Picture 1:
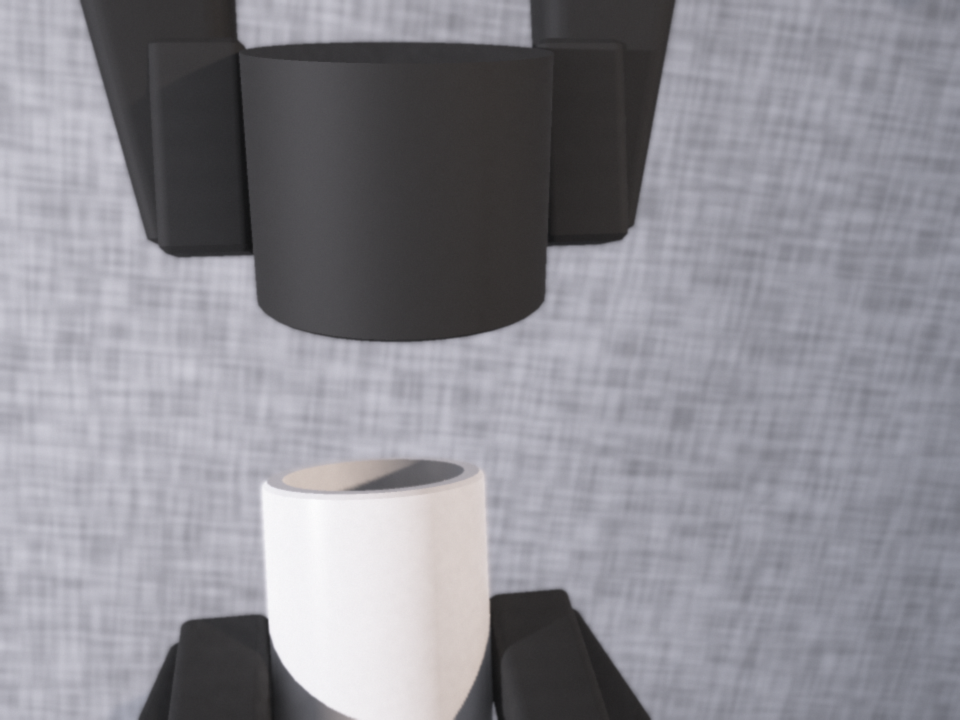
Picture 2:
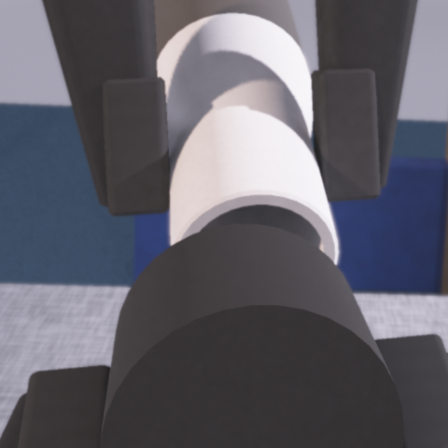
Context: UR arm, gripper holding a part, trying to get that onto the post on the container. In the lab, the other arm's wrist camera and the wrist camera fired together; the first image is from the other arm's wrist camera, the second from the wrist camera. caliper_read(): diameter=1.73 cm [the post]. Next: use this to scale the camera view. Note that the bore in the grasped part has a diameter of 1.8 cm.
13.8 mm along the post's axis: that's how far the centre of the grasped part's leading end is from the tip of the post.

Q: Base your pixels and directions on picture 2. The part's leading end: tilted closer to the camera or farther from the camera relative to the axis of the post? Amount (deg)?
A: farther, 17°

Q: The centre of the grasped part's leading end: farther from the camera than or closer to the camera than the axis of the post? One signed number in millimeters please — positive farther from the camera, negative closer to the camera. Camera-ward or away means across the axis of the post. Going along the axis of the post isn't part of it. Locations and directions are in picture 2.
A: -3
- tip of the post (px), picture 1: (374, 473)
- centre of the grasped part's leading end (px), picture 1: (402, 295)
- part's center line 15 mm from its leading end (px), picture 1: (398, 92)
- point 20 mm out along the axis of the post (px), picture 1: (362, 217)
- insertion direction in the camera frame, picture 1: [0.04, 1.00, 0.06]
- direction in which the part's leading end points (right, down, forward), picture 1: [-0.01, 0.94, 0.35]
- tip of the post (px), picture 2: (256, 261)
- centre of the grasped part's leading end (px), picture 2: (239, 338)
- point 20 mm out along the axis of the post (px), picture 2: (276, 407)
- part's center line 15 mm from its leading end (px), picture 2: (253, 426)
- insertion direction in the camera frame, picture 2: [-0.18, -0.49, 0.86]
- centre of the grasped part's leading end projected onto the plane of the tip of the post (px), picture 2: (230, 243)
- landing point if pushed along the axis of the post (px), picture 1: (410, 476)
